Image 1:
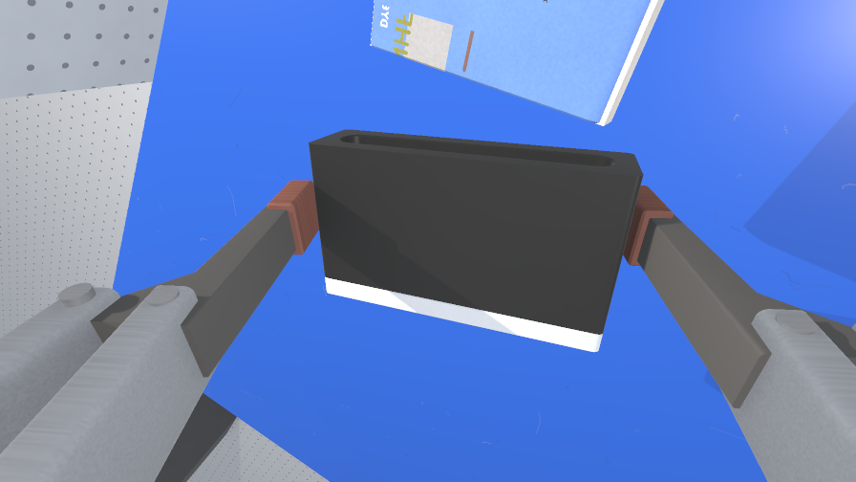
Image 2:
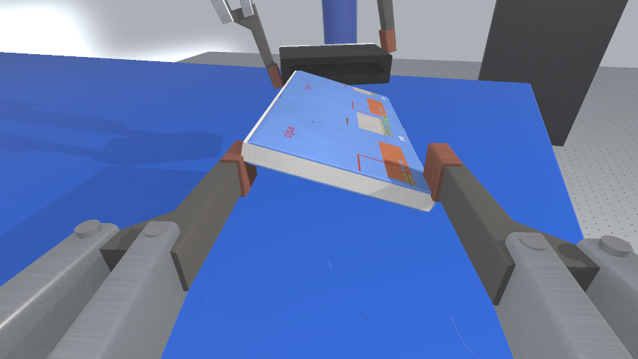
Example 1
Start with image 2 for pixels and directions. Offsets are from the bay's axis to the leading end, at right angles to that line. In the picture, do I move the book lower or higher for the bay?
Move it higher in the picture.

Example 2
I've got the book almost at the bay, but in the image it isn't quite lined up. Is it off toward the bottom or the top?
bottom

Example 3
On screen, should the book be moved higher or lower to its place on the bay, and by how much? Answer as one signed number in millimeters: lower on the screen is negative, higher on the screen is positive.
+8.1 mm

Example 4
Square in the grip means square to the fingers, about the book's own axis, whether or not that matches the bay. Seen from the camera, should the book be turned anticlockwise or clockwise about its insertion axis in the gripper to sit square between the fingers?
Anticlockwise

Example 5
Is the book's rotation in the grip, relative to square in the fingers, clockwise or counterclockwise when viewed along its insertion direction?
Clockwise

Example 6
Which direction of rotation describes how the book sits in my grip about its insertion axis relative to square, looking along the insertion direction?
Clockwise

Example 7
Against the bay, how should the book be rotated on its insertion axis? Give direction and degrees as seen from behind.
Anticlockwise 16°

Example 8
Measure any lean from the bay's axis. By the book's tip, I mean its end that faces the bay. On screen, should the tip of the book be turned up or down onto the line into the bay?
up

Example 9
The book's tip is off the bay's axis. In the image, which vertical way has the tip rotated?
Down

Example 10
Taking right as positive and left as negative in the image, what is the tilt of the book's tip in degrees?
12°

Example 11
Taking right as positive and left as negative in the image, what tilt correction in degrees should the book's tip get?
-12°

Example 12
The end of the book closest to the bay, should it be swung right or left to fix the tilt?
It should be swung left.
